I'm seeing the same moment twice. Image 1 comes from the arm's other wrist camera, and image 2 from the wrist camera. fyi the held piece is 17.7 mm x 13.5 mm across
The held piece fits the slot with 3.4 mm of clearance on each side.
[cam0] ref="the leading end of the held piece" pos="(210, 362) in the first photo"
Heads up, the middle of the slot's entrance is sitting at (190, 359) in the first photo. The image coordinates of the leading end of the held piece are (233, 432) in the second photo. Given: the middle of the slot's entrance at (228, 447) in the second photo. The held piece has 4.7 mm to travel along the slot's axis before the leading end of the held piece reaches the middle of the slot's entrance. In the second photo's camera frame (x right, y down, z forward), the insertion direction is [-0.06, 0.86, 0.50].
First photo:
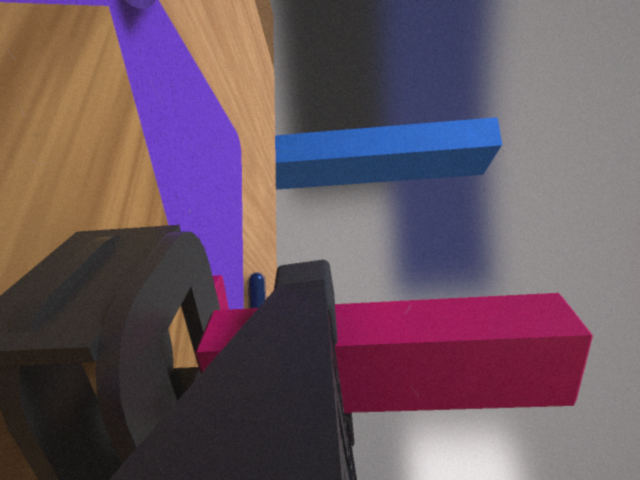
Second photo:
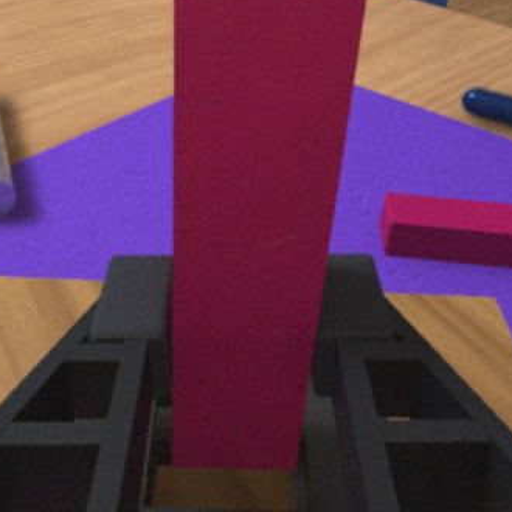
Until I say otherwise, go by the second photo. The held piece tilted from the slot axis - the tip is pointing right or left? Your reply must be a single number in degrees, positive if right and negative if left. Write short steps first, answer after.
Tip at (233, 432)
50 mm back along its center line: (255, 149)
If it were straight, that would be at (256, 148)
The difference has a component of 1.1 px left
At about 8.67 px/mm, that's 1.1 / 8.67 = 0.1 mm
Its back end leans asin(0.1 / 50) = 0° that way
=> 0
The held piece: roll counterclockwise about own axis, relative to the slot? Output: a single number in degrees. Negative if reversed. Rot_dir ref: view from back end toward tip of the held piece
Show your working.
Across its tip, its midline runs from (181, 430) to (286, 433)
Matched to the slot, that would run from (181, 430) to (286, 433)
So it's rolled about 0°
=> 0
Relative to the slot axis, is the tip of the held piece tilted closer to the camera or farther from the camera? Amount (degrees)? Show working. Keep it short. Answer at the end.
If it were straight, the held piece would be seen about 37° from end-on
It's seen about 37° from end-on
Its back end leans 37 - 37 = 0°
=> 0 degrees
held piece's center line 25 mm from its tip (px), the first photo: (327, 357)
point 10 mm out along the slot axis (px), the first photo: (235, 357)
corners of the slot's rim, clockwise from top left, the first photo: (191, 285), (213, 368), (189, 437), (158, 346)
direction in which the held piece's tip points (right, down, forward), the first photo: [-0.99, 0.06, 0.08]
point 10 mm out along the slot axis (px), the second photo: (231, 404)
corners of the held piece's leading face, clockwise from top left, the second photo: (184, 398), (283, 402), (288, 468), (178, 465)
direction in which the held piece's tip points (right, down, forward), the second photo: [-0.06, 0.86, 0.51]
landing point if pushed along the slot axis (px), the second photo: (232, 451)
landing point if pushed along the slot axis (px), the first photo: (189, 363)
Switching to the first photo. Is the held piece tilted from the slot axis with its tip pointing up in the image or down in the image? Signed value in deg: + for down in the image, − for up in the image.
0
